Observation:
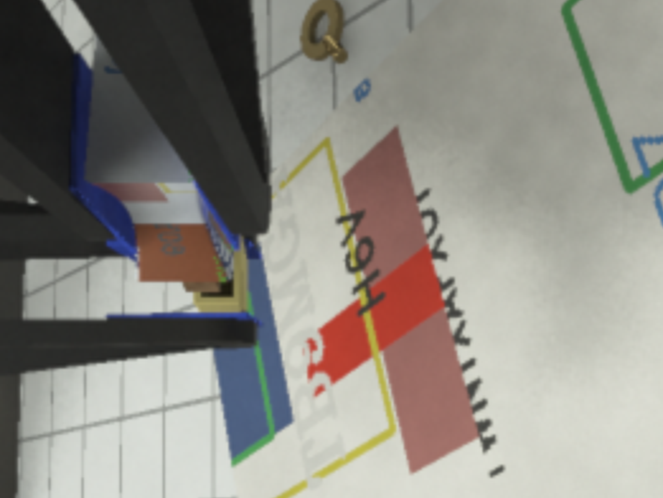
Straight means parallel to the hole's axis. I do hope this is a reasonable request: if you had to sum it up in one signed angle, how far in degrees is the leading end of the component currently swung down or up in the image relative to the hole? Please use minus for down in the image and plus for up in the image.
-15°
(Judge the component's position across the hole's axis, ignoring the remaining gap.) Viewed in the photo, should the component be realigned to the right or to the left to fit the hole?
Right
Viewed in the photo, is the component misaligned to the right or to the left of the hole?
Left
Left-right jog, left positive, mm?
-2.0 mm
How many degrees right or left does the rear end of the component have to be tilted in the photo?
4° right.
